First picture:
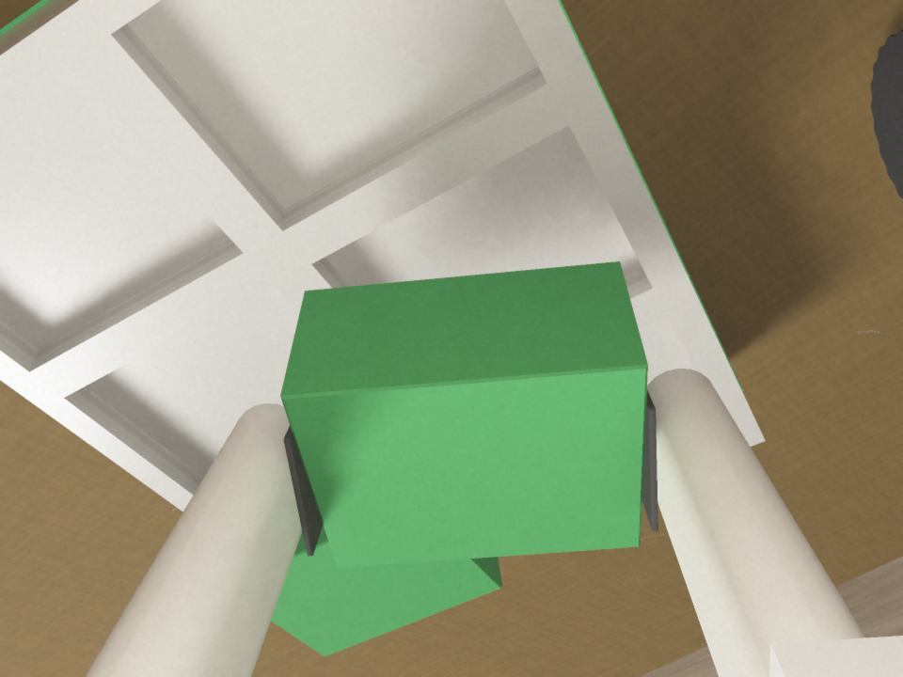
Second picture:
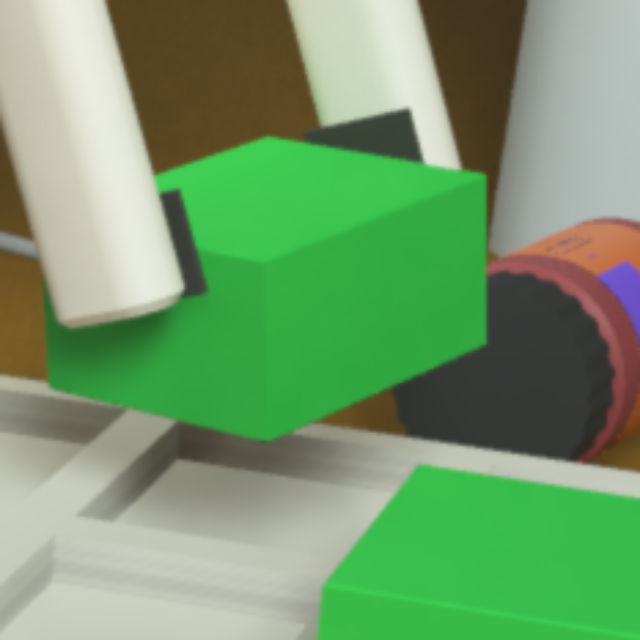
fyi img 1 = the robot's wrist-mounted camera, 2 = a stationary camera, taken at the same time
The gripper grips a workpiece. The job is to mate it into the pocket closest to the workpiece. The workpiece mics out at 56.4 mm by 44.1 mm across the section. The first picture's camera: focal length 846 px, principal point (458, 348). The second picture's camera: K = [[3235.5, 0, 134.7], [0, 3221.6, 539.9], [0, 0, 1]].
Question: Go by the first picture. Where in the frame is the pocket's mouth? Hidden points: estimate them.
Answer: (488, 276)

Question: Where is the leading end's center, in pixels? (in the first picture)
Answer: (472, 367)

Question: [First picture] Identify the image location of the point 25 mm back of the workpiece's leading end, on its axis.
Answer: (475, 462)

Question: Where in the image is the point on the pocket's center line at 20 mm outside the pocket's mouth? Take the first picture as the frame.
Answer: (501, 339)

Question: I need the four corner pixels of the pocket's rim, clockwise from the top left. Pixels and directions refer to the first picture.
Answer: (311, 264), (569, 125), (653, 288), (425, 394)

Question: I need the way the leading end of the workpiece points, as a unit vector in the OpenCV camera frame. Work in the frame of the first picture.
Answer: [0.00, -0.64, 0.77]

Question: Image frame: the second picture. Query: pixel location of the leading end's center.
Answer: (269, 367)

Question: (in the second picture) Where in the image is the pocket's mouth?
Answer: (263, 484)

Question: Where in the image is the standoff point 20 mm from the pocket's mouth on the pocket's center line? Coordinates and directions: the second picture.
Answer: (272, 368)

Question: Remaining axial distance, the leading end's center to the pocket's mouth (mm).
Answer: 22 mm

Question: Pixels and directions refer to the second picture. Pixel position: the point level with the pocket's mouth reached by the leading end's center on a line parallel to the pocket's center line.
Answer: (259, 499)

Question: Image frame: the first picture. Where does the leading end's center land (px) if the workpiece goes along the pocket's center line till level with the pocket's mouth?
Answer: (461, 296)

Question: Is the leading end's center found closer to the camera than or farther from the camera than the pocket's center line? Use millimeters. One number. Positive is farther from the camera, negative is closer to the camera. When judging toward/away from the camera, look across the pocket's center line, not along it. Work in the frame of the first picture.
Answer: +4

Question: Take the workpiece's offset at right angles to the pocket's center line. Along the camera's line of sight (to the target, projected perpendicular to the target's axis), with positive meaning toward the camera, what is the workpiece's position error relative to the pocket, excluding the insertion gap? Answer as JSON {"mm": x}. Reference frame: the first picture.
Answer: {"mm": -4}

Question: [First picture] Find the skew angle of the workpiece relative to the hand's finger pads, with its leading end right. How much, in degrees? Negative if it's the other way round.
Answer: 0

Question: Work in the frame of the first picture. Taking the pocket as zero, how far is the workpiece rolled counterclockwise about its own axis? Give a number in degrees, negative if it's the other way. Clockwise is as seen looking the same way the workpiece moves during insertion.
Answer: -23

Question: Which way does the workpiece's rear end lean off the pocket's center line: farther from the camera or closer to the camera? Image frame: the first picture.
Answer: Closer

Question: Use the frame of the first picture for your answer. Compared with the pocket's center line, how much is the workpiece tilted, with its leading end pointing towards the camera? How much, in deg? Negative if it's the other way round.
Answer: -3

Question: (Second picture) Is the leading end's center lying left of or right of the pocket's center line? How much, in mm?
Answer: 0 mm
